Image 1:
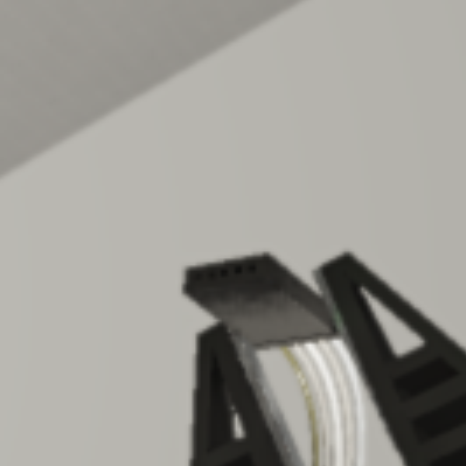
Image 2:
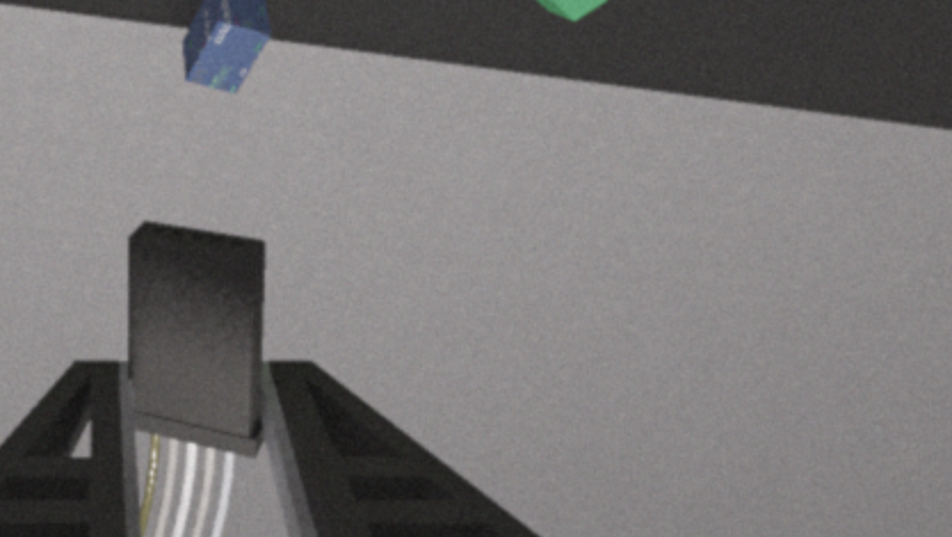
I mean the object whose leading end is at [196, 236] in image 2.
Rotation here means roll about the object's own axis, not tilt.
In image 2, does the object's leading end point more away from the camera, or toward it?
Toward
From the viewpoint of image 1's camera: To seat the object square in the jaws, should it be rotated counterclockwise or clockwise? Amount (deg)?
Counterclockwise, 23 deg
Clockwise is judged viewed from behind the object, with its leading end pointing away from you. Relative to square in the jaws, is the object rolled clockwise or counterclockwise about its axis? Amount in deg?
Counterclockwise, 23 deg
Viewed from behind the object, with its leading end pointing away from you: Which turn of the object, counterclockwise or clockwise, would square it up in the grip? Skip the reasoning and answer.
Clockwise
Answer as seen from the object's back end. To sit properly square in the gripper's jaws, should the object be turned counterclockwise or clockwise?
Clockwise
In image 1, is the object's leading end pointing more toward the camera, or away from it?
Toward
